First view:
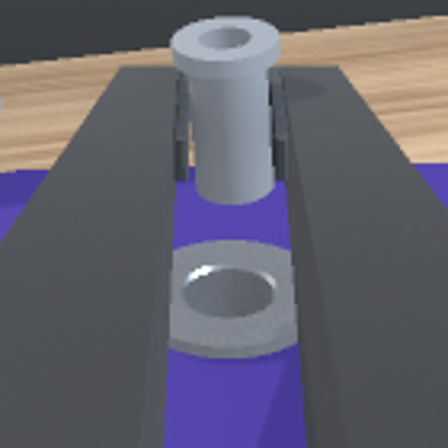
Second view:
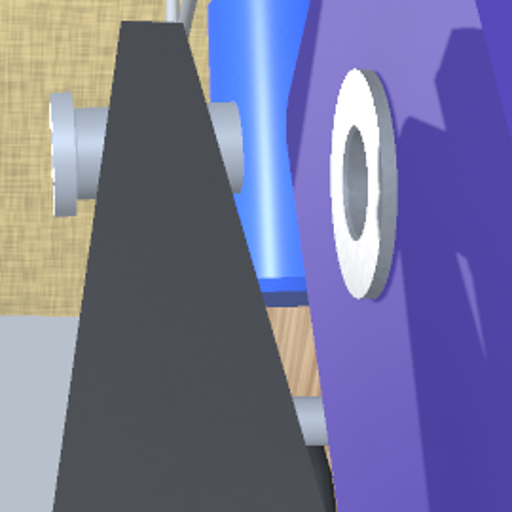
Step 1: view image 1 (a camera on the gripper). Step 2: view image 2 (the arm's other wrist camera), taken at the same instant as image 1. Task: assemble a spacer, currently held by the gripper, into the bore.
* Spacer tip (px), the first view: (235, 184)
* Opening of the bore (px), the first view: (228, 289)
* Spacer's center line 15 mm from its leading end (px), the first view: (226, 55)
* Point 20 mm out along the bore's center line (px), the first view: (225, 116)
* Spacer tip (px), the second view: (236, 147)
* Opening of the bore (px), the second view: (354, 182)
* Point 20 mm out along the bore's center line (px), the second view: (136, 180)
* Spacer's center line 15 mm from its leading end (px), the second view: (74, 154)
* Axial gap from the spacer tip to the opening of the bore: 10.6 mm
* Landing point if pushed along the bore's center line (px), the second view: (351, 148)
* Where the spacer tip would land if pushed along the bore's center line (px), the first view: (236, 273)
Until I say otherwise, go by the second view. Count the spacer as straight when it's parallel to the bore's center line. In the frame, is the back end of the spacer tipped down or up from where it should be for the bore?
down
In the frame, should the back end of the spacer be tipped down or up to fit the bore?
up
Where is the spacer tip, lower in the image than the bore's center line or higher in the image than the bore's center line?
Higher
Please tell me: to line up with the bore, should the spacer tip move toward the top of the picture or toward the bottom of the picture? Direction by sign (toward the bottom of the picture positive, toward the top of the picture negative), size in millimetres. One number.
3.1
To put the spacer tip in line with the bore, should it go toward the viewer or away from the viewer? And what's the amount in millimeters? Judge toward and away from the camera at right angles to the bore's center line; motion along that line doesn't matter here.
Toward, 1.2 mm
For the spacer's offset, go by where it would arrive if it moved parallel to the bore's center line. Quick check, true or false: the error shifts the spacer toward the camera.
False
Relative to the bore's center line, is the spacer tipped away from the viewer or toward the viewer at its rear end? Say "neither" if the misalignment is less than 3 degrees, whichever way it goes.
neither
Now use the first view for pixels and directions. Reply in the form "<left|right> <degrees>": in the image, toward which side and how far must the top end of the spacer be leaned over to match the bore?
right 3
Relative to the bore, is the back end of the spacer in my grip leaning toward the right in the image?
No
